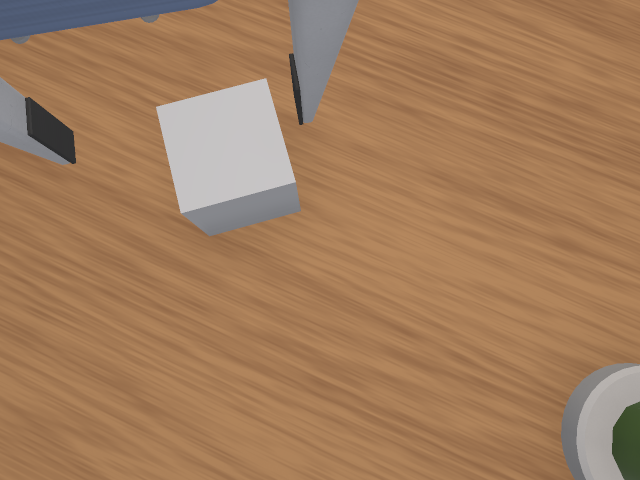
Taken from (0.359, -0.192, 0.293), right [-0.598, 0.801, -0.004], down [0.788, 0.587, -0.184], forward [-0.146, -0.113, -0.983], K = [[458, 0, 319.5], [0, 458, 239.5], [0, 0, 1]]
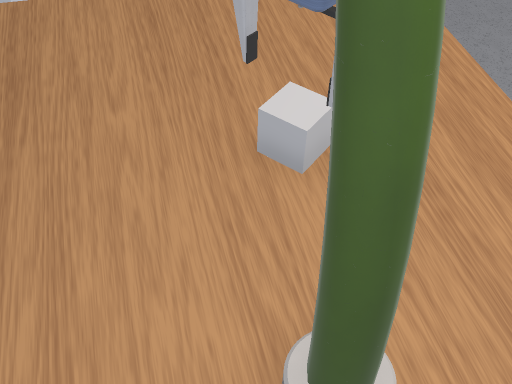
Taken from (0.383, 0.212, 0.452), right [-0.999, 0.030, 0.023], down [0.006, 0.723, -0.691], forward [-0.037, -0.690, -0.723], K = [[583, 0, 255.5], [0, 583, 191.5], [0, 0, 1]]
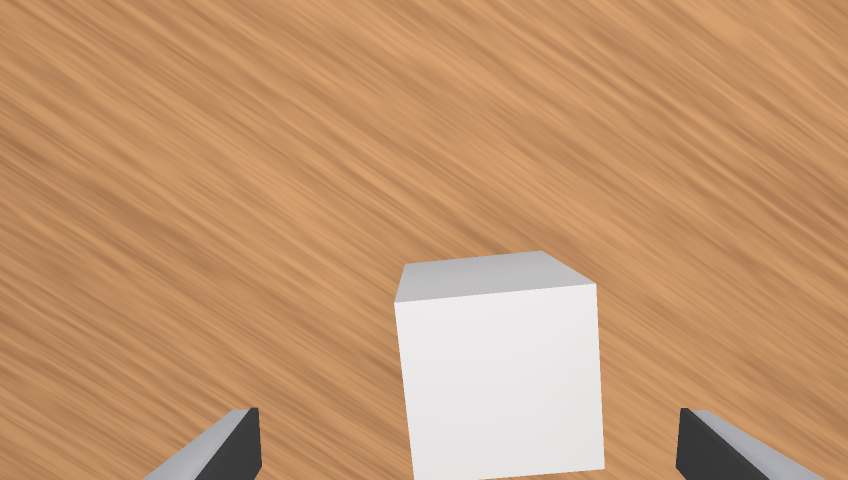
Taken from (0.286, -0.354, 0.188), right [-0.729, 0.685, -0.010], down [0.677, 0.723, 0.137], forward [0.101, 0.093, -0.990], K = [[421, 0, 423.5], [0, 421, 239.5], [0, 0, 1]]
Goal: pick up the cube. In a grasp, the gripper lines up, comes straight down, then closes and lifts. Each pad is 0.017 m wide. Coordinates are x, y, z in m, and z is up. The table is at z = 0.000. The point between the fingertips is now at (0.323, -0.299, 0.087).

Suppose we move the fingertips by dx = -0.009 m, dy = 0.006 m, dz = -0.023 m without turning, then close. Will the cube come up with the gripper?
No

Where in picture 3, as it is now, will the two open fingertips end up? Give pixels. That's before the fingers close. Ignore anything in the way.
(325, 387) and (670, 387)
